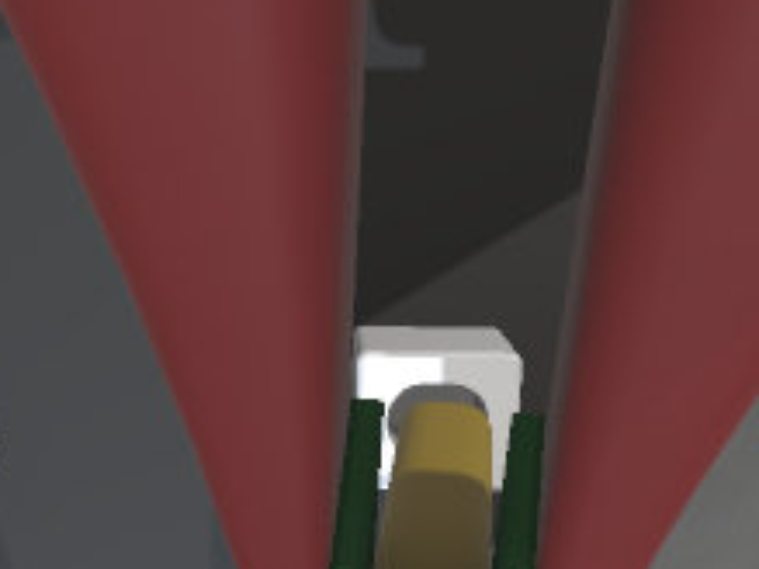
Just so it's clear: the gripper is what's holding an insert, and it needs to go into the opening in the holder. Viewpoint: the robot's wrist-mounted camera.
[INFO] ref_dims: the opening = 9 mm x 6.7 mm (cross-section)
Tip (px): [445, 435]
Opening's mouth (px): [437, 422]
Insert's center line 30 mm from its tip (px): [436, 525]
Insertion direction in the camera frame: [0.02, -0.30, 0.95]
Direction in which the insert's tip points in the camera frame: [0.09, -0.38, 0.92]

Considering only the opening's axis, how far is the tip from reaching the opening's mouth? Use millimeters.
Hard to tell when looking along the axis: about 4 to 26 mm. A side view would help.
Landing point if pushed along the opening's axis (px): [439, 420]

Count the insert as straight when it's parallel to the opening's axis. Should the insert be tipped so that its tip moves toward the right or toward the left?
Its tip should move toward the left.

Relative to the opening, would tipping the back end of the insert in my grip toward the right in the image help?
Yes

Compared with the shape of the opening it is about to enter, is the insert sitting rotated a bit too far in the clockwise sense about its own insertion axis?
Yes

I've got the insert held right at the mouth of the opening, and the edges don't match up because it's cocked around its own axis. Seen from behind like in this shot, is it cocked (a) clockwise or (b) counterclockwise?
a

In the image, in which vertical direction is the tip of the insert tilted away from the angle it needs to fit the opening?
Up
